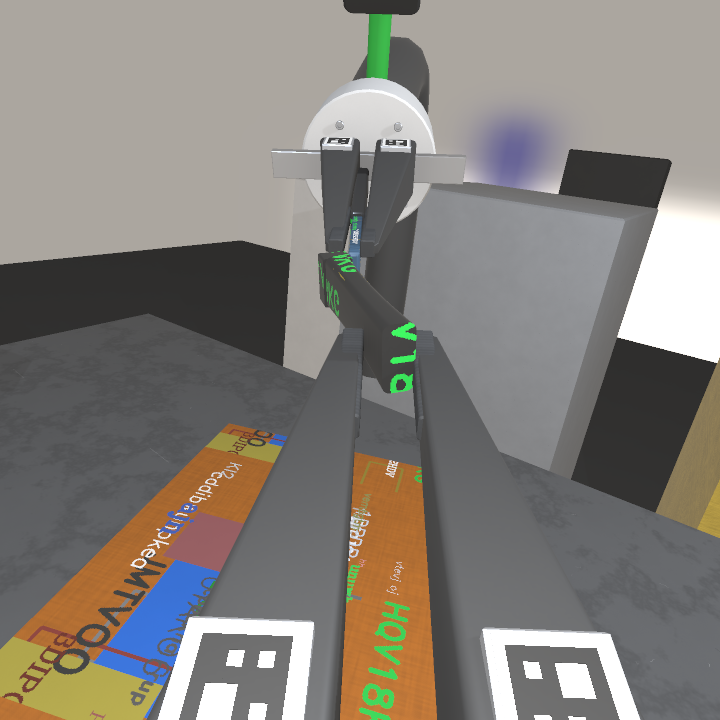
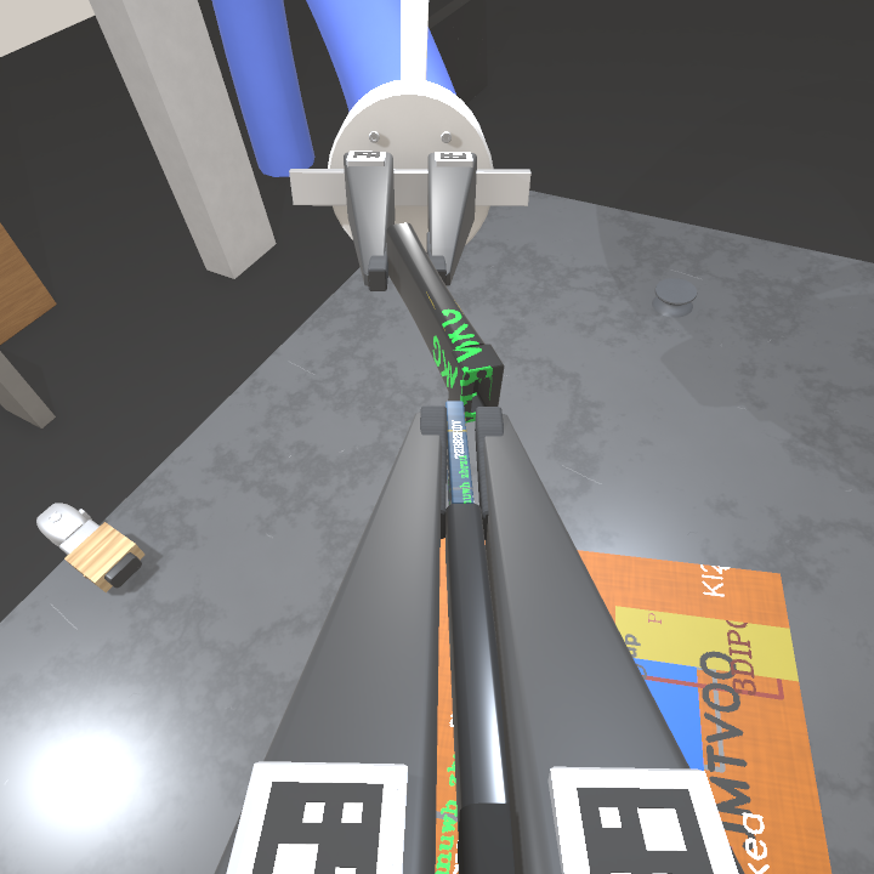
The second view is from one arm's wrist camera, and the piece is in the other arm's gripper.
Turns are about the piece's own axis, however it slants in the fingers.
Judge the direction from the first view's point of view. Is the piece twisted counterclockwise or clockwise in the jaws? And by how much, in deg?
counterclockwise, 1.8°
